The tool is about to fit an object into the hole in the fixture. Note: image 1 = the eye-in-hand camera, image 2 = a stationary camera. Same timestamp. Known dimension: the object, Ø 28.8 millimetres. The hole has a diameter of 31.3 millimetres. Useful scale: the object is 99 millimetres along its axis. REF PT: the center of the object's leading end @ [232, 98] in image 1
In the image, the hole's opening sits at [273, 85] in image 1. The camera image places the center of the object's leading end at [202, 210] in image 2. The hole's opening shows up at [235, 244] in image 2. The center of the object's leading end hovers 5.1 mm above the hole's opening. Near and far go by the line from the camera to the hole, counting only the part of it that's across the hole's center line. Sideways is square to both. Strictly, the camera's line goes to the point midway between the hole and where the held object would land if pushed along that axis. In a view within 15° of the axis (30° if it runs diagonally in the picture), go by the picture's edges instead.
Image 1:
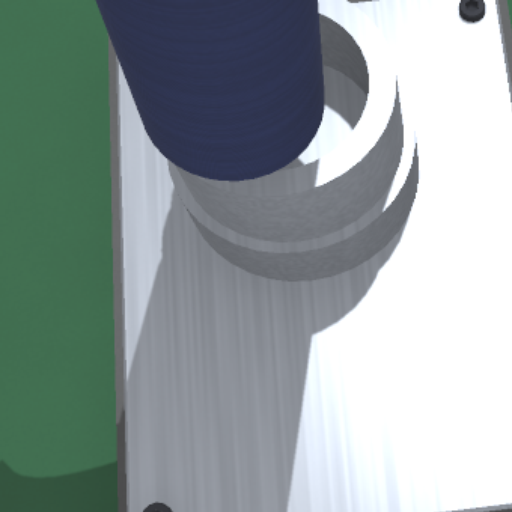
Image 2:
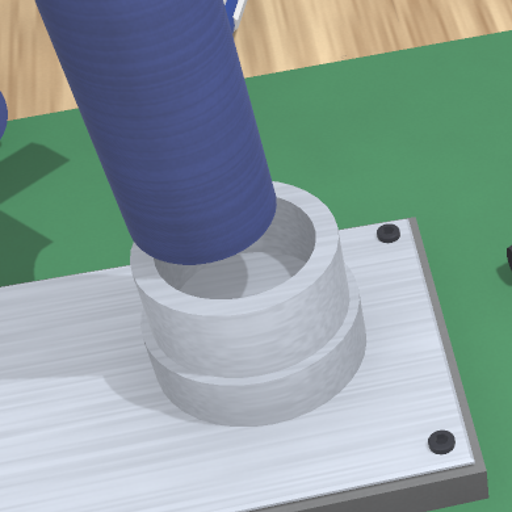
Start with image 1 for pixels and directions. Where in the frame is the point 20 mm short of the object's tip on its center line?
[216, 24]
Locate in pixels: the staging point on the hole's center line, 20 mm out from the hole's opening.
[248, 10]
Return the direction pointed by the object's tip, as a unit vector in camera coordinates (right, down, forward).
[-0.10, 0.30, 0.95]
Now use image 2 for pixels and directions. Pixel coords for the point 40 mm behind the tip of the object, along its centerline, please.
[148, 49]
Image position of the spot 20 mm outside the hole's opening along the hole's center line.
[215, 164]
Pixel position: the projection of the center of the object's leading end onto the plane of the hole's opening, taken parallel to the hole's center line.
[207, 229]
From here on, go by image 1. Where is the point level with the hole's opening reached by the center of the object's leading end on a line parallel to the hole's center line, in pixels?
[239, 115]
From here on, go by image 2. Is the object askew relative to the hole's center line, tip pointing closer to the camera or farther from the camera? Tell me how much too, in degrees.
farther, 5.4 deg
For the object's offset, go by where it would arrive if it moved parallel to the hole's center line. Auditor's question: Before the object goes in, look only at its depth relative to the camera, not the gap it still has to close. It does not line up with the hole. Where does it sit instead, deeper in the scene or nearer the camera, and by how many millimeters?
Deeper in the scene, 6 mm
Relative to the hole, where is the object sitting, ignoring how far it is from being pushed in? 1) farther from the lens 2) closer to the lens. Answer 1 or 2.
1
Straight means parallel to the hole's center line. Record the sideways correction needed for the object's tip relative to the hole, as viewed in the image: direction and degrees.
Left, 2.3°
